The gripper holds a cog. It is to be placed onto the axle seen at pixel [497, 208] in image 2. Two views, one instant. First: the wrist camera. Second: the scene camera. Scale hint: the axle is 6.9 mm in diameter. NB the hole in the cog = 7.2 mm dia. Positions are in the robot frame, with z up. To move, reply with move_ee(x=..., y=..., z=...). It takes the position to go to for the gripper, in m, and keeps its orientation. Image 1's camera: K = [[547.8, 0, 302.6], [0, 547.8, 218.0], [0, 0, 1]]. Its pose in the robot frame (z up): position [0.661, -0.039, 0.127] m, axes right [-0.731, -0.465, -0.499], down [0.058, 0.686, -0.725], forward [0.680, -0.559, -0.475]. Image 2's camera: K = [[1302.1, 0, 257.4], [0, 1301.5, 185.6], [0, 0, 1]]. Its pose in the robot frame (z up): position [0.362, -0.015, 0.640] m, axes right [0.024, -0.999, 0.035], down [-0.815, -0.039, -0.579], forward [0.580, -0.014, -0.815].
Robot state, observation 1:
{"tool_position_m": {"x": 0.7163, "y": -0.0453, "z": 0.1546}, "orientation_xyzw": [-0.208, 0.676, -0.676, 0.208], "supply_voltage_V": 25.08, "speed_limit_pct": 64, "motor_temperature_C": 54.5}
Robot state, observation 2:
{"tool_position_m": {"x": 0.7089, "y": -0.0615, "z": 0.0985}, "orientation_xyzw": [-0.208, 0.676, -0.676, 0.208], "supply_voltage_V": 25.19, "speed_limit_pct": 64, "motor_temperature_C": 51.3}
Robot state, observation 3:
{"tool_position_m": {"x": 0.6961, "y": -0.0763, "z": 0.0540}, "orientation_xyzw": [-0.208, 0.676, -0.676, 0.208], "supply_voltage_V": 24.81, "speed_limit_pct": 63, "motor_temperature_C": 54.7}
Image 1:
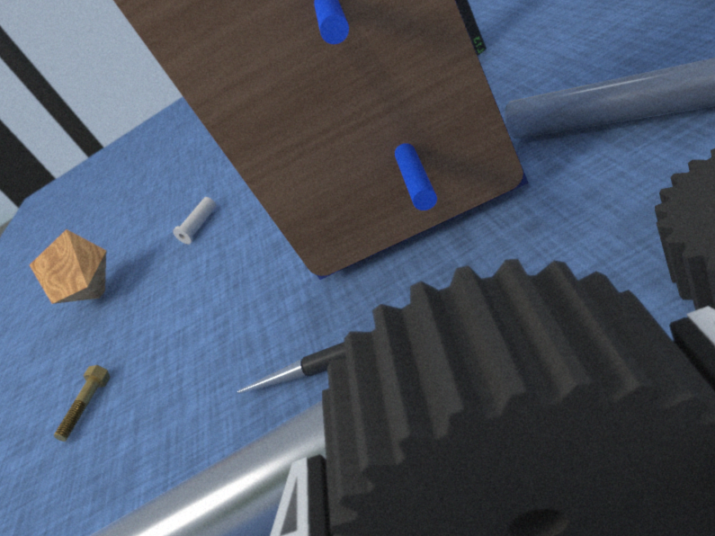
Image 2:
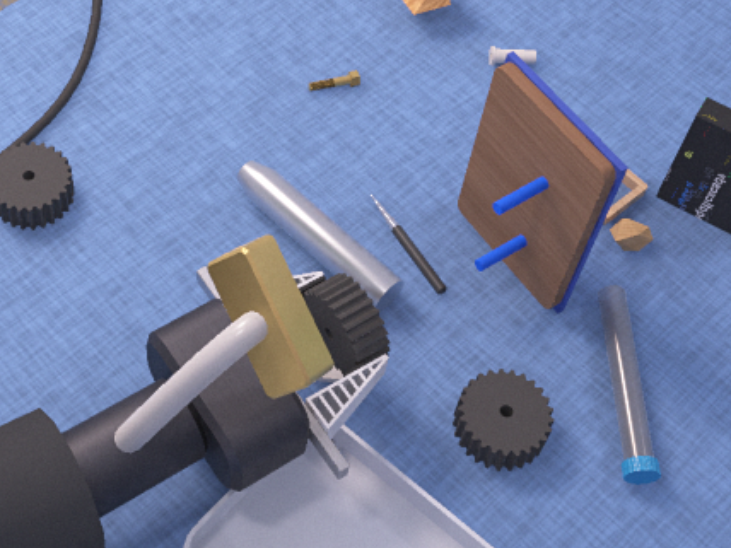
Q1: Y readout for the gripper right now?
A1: -0.0763 m
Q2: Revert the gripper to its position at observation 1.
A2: move_ee(x=0.7163, y=-0.0453, z=0.1546)
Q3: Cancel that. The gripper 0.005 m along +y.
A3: move_ee(x=0.6961, y=-0.0713, z=0.0540)
